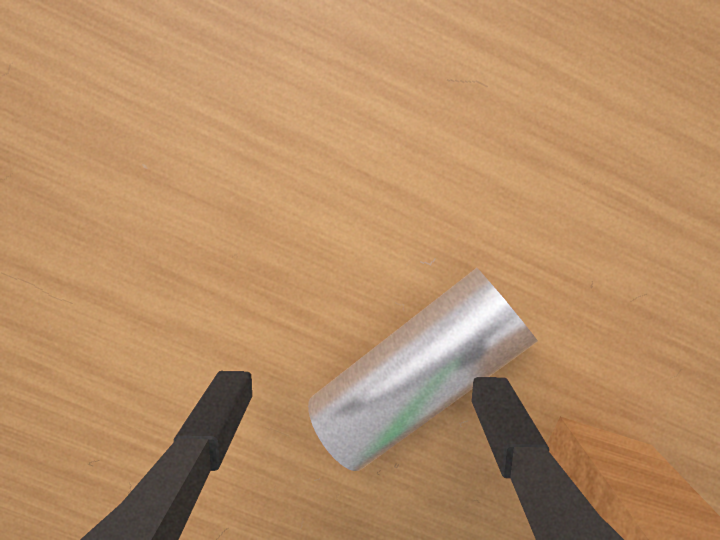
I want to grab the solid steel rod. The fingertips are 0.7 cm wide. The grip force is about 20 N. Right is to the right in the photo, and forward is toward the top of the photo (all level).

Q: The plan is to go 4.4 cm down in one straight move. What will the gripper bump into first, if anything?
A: The solid steel rod
